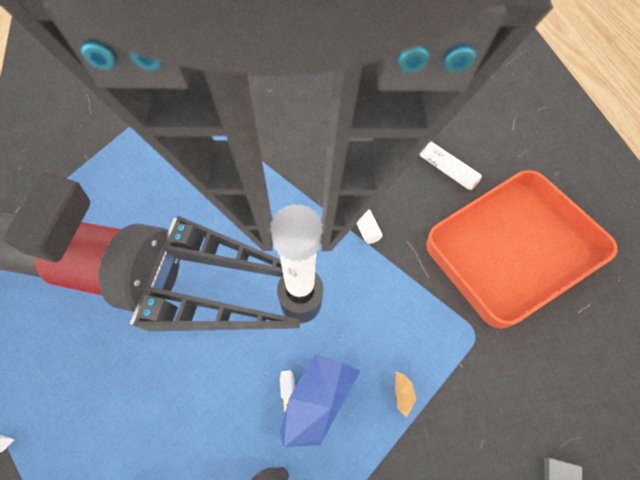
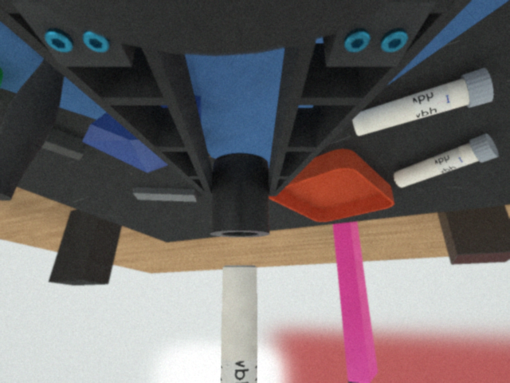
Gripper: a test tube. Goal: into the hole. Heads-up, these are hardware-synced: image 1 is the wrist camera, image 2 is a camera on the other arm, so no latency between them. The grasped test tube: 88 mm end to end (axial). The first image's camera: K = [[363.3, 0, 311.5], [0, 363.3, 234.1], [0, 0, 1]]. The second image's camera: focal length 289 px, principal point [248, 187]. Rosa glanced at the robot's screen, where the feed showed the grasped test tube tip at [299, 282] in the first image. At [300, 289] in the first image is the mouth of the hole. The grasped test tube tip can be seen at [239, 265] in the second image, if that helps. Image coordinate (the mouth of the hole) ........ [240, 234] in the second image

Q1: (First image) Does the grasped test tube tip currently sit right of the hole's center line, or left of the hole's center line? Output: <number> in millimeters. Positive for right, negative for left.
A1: 0.0
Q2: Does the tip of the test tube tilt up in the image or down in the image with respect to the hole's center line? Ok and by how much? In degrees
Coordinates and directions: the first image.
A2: 0.0°
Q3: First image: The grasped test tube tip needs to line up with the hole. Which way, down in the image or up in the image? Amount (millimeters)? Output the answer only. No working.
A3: 0.0 mm
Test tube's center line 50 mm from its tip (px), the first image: [298, 257]
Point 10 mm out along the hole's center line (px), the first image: [300, 285]
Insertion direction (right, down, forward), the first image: [-0.01, 0.40, 0.92]
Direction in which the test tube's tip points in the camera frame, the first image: [-0.01, 0.40, 0.92]
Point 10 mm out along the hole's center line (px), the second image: [239, 252]
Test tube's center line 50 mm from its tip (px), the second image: [239, 370]
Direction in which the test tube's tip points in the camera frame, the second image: [0.00, -0.96, 0.27]
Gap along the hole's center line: 16.8 mm
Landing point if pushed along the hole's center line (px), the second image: [240, 234]
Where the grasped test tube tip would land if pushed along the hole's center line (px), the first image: [300, 289]
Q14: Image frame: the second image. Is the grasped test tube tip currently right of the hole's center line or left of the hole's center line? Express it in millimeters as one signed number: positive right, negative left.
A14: 0.0
